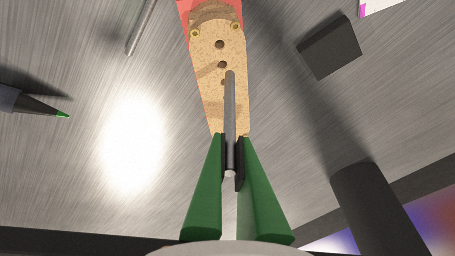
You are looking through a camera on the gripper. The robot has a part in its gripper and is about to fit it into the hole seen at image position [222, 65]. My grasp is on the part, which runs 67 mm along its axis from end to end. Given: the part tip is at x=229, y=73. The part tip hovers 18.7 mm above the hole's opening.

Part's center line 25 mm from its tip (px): x=229, y=102
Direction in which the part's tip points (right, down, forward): [0.00, -0.71, 0.70]
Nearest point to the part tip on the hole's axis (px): x=227, y=84

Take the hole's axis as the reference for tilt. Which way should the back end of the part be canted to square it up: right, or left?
It should be canted right.

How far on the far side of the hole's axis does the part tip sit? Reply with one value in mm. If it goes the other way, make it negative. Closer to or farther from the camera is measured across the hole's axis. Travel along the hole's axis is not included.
-7.2

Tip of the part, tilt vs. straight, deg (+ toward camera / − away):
-7.1°
